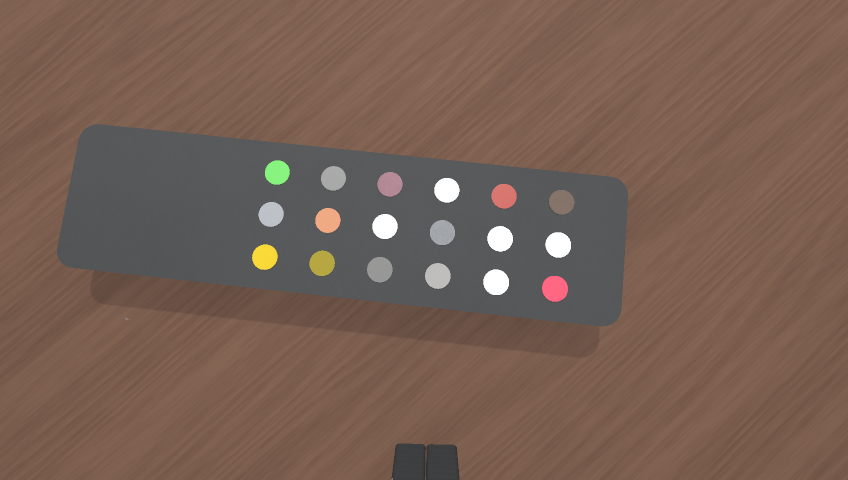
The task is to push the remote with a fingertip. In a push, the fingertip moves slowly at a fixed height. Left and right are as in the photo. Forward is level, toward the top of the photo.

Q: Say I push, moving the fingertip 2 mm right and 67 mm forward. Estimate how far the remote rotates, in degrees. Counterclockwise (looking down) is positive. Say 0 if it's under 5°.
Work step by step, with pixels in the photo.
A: The push goes from [426, 454] to [434, 217].
In the photo, it goes mostly up.
The center of mass is at [347, 226].
The push's line passes right of the center of mass.
Pushing up, right of the center of mass, turns it counterclockwise.
Answer: 19

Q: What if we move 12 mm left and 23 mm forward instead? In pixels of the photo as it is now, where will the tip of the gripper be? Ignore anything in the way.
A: [382, 370]

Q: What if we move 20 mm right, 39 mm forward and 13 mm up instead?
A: [502, 317]
